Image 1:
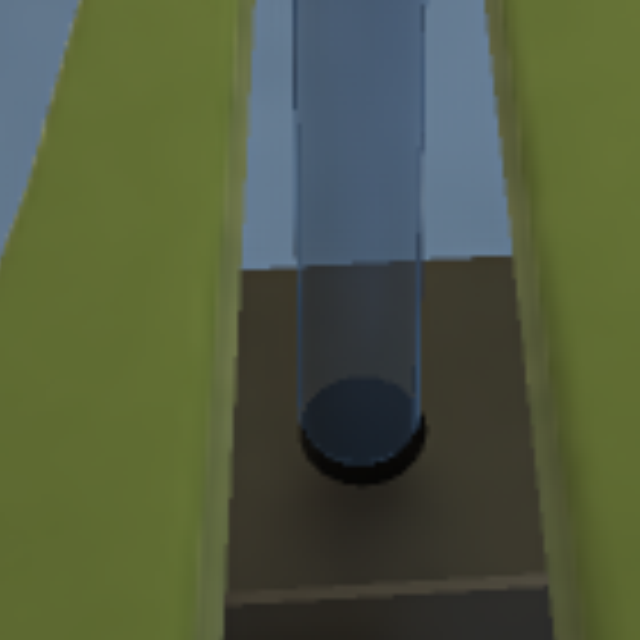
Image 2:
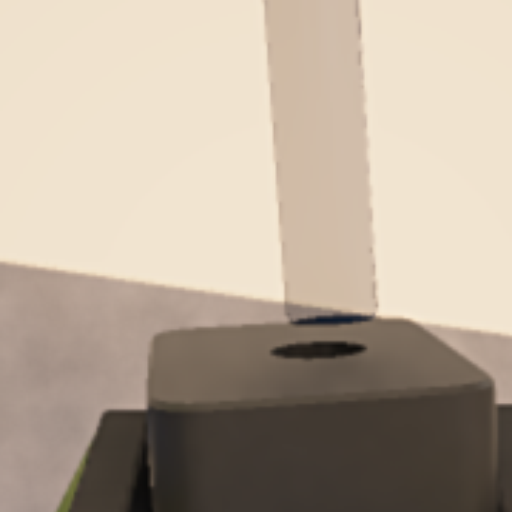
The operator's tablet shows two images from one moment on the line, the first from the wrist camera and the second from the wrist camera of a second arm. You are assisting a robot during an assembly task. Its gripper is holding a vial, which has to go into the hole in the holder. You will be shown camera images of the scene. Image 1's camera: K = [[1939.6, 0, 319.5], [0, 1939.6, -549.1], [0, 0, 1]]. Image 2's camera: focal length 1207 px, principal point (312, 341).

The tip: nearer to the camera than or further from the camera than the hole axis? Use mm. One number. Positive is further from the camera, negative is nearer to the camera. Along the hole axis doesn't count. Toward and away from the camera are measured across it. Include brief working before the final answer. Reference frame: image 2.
Image 2: tip at (332, 320), hole at (318, 349)
Image 1: tip at (359, 418), hole at (362, 429)
Let g be the gap along the axis, d the offset away from image 2's camera, and s the offset to the right in image 2
s ≈ 1.7 mm
In image 2 it looks 3.2 mm out along the axis: 0.98 g + 0.18 d = 3.2
In image 1 it looks -0.2 mm across the axis (right is positive): 1.0 d - 0.1 s = -0.2
Solving: g = 3.3 mm, d = 0.0 mm
Final answer: 0.0
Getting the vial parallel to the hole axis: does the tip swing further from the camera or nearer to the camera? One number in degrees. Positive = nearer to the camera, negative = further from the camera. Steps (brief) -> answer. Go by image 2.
If it were straight, the vial would be seen about 81° from end-on
It's seen about 83° from end-on
Its back end leans 83 - 81 = 2° further from the camera, so its tip points nearer to the camera
Final answer: -2
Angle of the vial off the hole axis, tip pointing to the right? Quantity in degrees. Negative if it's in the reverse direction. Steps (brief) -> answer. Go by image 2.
Tip at (332, 320)
30 mm back along its center line: (313, 38)
If it were straight, that would be at (321, 37)
The difference has a component of 7.1 px to the left
At about 9.51 px/mm, that's 7.1 / 9.51 = 0.7 mm
Its back end leans asin(0.7 / 30) = 1° that way, so its tip points to the right
Final answer: 1
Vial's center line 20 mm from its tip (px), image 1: (359, 229)
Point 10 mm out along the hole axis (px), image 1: (359, 341)
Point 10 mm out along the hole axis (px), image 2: (314, 259)
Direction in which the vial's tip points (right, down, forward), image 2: [0.07, 0.99, 0.14]
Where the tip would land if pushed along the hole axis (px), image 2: (333, 349)
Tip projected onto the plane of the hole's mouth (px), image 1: (360, 446)
